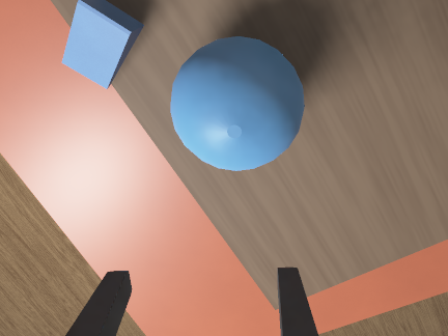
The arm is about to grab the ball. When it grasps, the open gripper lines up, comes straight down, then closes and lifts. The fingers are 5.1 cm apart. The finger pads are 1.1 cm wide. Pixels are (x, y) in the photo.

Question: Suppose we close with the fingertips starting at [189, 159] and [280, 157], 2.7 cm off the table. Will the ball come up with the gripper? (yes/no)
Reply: no
